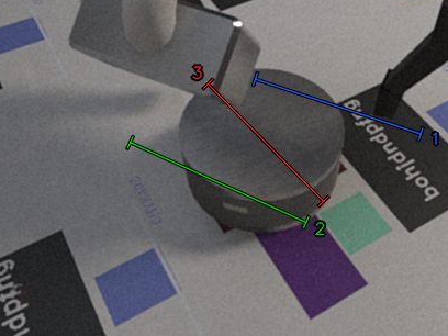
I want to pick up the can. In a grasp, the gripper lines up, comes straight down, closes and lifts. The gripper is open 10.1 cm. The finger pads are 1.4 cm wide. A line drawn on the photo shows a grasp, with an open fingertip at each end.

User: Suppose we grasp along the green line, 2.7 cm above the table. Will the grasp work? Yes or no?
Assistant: No
